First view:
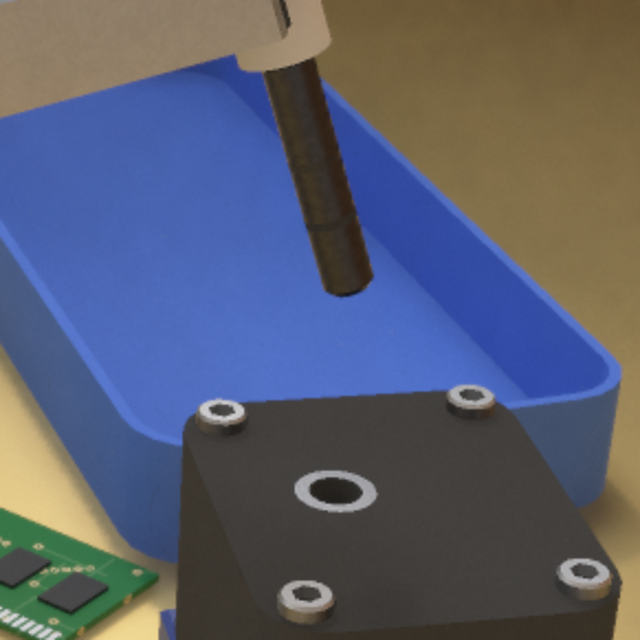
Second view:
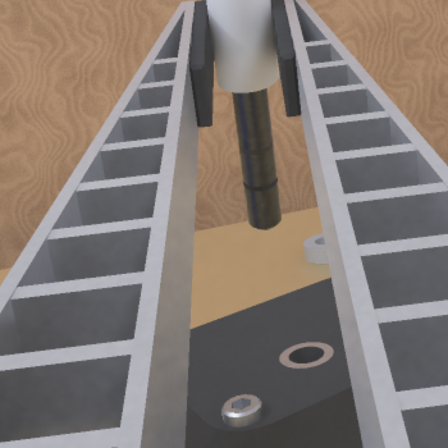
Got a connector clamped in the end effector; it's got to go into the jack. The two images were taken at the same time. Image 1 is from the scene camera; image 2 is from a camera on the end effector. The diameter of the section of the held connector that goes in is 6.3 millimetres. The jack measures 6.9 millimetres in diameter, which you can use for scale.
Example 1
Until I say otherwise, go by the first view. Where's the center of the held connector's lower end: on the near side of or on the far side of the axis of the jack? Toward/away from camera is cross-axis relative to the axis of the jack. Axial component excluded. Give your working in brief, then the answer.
The first view: leading end at (350, 289), jack at (335, 491)
The second view: leading end at (265, 223), jack at (306, 355)
Let g be the gap along the axis, d the offset away from the first view's camera, and s the offset to the right in the first view
s ≈ -0.2 mm
In the first view it looks 24.5 mm out along the axis: 0.87 g + 0.5 d = 24.5
In the second view it looks -4.0 mm across the axis (right is positive): -0.98 d - 0.19 s = -4.0
Solving: g = 25.8 mm, d = 4.1 mm
Final answer: far side

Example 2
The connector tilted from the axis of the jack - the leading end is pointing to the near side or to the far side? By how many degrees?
near side, 2 degrees

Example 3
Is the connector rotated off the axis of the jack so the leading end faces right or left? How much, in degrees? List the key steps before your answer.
Leading end at (350, 289)
20 mm back along its center line: (307, 134)
If it were straight, that would be at (363, 132)
The difference has a component of 55.7 px left
At about 8.57 px/mm, that's 55.7 / 8.57 = 6.5 mm
Its upper end leans asin(6.5 / 20) = 19° that way, so its leading end points right
Final answer: right, 19 degrees

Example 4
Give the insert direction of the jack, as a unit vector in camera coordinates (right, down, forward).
[-0.07, 0.83, 0.56]

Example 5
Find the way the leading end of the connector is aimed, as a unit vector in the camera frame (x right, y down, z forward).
[0.26, 0.83, 0.50]

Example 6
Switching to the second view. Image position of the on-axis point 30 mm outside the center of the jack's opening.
(283, 196)

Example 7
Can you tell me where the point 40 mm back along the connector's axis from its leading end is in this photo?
(241, 26)

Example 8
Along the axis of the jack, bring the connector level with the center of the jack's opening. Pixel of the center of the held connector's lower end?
(285, 360)

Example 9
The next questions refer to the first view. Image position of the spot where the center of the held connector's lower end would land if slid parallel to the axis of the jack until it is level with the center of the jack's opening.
(335, 474)

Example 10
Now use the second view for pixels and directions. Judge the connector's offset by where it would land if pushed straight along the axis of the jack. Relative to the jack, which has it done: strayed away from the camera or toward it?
toward
